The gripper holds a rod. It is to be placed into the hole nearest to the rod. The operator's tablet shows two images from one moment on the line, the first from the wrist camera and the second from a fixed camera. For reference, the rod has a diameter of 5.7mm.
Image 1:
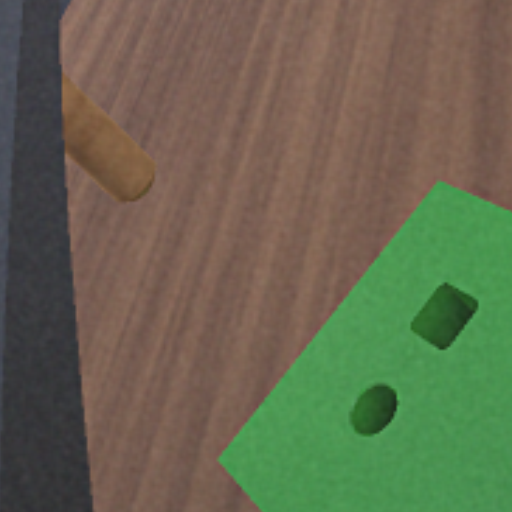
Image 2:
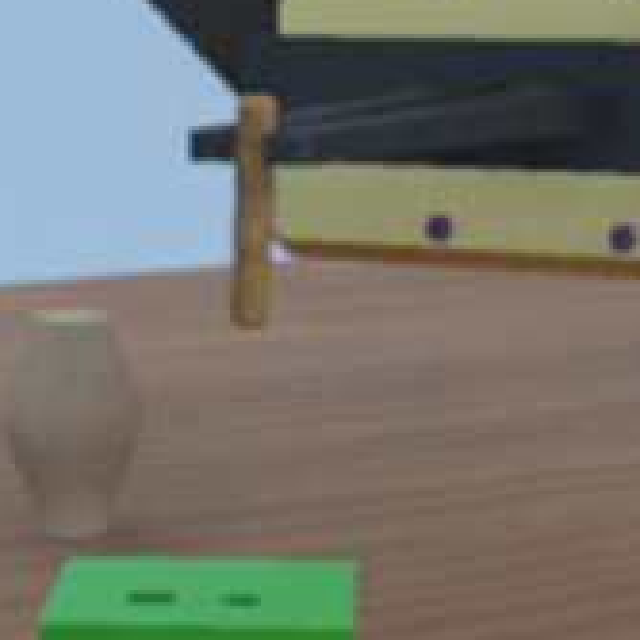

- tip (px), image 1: (141, 186)
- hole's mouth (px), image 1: (373, 408)
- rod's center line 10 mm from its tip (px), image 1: (75, 123)
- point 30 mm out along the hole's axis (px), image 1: (202, 239)
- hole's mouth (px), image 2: (240, 599)
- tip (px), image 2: (249, 325)
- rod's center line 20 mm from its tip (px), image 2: (253, 183)
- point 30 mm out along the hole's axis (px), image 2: (243, 396)
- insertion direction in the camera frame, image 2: [0.01, 0.95, 0.30]
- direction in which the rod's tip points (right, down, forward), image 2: [0.00, 0.95, 0.32]
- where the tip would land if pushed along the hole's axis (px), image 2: (245, 597)
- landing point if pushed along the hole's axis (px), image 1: (375, 418)
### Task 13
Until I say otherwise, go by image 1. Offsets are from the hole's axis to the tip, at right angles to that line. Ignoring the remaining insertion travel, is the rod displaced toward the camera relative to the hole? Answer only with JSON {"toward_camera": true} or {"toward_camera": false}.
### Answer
{"toward_camera": true}
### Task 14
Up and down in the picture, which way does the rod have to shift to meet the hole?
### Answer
Up
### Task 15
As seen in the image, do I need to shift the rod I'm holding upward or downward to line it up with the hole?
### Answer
upward
